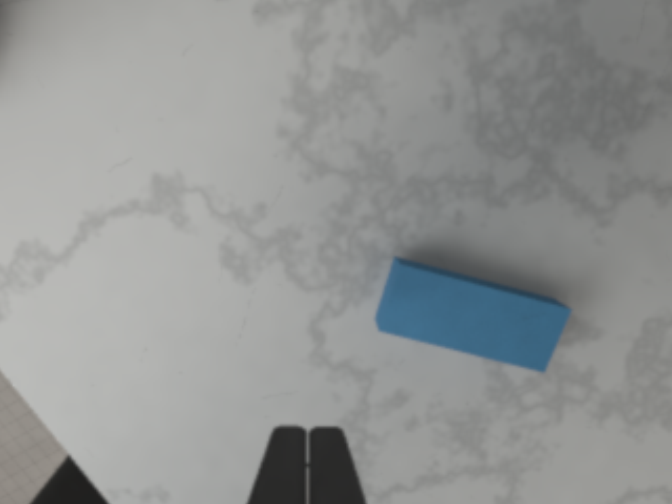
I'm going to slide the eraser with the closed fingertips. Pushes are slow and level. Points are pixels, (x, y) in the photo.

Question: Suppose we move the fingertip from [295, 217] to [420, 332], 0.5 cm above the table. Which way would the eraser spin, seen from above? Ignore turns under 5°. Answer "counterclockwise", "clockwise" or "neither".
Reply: counterclockwise
